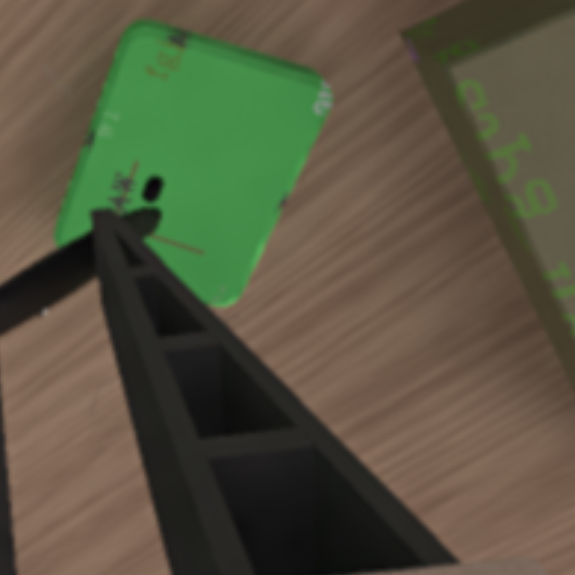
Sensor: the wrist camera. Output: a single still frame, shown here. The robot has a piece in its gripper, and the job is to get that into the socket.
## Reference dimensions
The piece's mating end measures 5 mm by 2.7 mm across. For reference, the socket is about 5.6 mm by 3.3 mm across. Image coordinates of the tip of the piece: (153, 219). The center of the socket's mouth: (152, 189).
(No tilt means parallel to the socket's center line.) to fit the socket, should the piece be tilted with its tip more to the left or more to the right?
left

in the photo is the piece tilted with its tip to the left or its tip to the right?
right

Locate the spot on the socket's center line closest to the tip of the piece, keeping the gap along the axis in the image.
(153, 218)

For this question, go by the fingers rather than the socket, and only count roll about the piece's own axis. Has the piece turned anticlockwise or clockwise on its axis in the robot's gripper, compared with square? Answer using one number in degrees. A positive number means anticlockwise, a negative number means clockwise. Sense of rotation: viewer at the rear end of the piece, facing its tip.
-31

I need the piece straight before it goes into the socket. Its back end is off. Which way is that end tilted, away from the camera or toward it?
Toward the camera.

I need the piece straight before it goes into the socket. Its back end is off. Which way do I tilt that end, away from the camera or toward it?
Away from the camera.

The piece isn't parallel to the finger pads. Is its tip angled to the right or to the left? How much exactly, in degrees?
35 degrees right

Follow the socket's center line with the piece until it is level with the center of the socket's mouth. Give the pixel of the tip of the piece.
(153, 190)

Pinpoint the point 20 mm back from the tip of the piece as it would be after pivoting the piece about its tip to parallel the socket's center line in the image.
(153, 279)

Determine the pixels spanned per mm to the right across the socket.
5.7

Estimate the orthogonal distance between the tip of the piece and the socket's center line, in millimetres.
0.2
